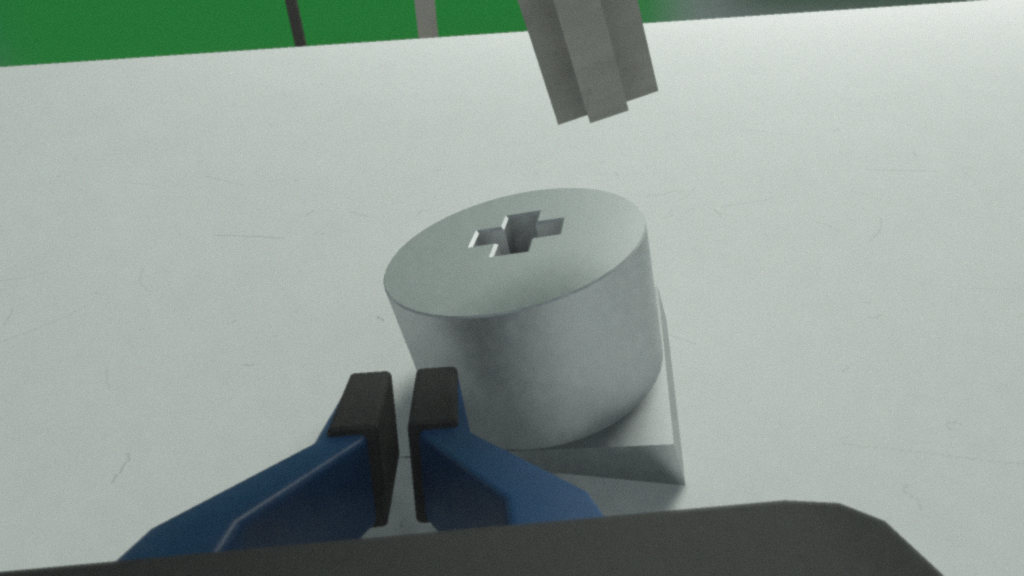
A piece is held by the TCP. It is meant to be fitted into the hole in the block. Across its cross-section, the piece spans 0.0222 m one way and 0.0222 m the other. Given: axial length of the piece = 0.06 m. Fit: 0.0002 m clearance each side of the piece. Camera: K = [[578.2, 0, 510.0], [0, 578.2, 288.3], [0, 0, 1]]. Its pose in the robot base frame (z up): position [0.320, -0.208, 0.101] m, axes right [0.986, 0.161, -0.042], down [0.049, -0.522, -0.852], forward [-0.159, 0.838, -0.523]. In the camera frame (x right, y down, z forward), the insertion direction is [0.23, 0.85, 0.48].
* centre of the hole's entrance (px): (516, 232)
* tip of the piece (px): (606, 103)
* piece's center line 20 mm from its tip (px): (580, 10)
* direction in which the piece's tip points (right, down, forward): [0.35, 0.82, 0.46]
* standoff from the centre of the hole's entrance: 27 mm
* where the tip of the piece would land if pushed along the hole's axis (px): (622, 214)

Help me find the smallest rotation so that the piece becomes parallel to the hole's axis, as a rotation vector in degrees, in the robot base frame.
[-1, 7, 0]

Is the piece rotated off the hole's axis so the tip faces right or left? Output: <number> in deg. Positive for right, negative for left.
6.9

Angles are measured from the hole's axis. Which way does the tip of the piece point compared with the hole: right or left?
Right

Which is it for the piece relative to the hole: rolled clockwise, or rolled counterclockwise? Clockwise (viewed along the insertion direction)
counterclockwise

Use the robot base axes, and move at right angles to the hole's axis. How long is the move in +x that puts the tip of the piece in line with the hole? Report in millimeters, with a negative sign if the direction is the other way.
-26

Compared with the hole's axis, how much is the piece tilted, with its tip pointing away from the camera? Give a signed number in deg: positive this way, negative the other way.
-0.1

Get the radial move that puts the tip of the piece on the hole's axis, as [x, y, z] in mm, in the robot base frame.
[-26.3, -1.3, -5.1]

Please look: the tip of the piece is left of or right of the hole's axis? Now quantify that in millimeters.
right, 27 mm

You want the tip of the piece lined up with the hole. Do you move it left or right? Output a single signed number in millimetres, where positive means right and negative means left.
-27

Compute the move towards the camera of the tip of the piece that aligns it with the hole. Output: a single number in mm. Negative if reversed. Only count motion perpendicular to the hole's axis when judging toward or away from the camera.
-3

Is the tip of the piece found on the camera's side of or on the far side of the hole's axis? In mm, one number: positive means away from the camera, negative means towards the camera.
-3

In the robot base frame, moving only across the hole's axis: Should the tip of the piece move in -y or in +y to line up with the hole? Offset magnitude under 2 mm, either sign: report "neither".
neither
